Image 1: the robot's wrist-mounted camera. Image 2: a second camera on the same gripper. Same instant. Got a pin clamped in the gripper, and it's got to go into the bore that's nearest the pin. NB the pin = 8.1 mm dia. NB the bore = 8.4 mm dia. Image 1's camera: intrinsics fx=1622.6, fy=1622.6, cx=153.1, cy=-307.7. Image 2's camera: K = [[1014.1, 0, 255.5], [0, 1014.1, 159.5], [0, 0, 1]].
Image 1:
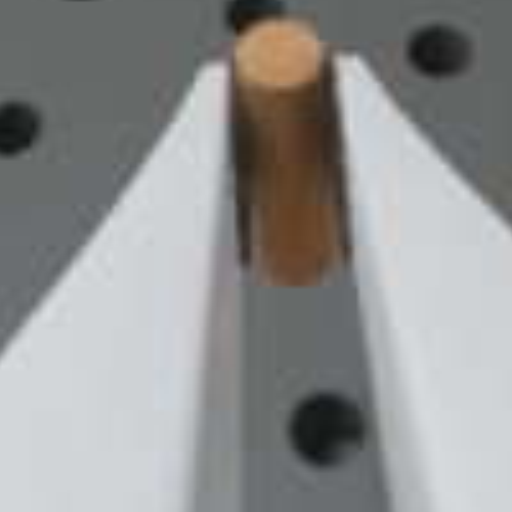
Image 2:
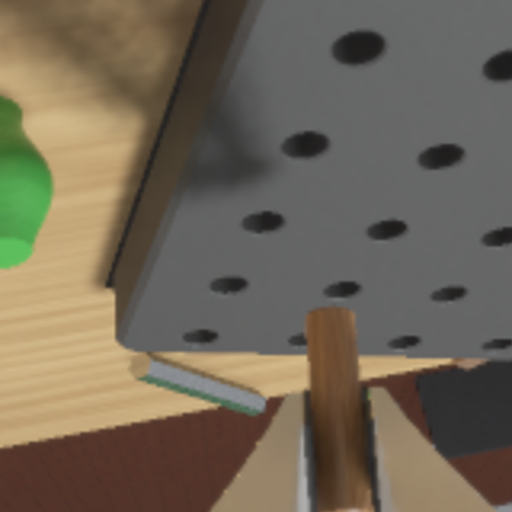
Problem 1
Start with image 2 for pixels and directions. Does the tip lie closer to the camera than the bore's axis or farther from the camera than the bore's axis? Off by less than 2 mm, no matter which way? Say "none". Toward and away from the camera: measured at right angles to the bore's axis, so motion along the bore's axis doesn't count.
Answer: Farther
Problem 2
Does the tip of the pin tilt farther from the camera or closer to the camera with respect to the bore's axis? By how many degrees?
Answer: Closer, 5°
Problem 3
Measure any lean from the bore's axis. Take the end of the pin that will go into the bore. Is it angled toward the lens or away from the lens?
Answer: Toward the lens
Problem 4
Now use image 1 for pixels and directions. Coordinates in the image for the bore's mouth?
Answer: [327, 427]
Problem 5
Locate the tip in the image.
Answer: [295, 253]
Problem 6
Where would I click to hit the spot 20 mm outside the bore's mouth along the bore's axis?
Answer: [309, 344]
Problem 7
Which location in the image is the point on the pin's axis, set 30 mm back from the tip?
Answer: [281, 63]
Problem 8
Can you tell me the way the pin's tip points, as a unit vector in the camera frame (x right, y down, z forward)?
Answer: [0.10, 0.79, 0.60]
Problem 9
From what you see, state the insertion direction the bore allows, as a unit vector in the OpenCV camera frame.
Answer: [0.17, 0.73, 0.66]
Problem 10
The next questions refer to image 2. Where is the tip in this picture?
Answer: [329, 314]
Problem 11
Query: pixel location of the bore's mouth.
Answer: [304, 147]
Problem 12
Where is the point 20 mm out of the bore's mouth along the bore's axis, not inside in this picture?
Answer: [320, 246]
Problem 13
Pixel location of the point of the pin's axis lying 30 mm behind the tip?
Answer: [344, 505]
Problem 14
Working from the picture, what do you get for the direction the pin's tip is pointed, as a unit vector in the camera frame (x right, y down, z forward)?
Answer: [-0.04, -0.87, 0.48]
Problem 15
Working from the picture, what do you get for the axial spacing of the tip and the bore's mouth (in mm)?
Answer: 30 mm
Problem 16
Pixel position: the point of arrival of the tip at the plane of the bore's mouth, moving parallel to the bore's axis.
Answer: [306, 162]
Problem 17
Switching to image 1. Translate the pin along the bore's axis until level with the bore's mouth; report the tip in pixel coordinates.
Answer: [324, 385]
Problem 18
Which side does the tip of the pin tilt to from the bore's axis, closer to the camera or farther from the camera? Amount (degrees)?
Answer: Closer, 4°
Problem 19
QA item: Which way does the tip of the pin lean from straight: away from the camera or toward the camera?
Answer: The tip leans 4° toward the camera.
